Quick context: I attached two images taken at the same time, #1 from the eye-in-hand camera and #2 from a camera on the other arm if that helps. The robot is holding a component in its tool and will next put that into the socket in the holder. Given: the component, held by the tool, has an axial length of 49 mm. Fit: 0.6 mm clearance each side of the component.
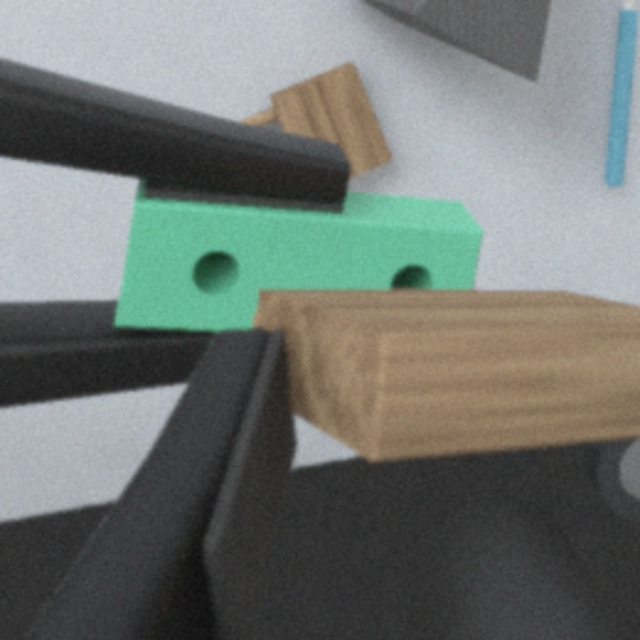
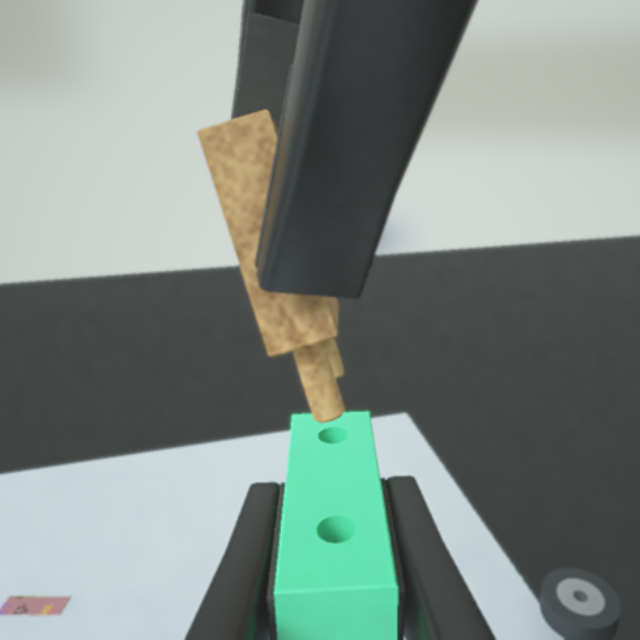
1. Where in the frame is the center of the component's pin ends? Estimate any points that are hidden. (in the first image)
[373, 319]
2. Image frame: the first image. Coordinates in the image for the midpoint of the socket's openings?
[316, 279]
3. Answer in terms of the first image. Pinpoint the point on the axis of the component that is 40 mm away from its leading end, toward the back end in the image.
[528, 369]
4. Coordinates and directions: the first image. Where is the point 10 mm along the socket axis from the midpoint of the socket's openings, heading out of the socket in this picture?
[324, 305]
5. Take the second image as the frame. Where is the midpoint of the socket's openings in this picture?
[334, 476]
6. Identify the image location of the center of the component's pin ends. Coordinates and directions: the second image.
[332, 395]
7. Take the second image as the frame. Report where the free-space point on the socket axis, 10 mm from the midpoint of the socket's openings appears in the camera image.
[333, 430]
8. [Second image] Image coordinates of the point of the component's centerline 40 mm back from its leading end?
[269, 194]
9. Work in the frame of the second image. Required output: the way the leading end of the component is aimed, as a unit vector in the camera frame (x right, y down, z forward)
[0.28, 0.95, 0.11]
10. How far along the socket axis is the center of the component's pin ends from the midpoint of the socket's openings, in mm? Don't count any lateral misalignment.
14.0 mm
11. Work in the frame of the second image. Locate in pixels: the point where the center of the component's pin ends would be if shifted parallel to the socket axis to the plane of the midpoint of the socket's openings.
[333, 456]
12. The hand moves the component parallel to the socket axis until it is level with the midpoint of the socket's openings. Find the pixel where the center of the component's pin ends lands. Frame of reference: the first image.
[359, 282]
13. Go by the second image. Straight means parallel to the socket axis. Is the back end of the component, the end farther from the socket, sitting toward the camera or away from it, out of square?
Away from it
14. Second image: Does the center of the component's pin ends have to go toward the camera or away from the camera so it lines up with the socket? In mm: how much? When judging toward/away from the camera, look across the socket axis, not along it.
Toward, 6.4 mm
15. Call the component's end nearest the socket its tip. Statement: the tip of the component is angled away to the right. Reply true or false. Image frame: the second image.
true
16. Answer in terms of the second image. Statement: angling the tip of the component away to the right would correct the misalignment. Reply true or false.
false
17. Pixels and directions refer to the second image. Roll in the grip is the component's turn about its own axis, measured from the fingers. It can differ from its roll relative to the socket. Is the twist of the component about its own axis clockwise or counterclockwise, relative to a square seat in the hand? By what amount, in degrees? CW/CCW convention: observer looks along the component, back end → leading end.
Clockwise, 6°
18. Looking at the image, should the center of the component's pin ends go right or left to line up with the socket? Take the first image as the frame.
Left
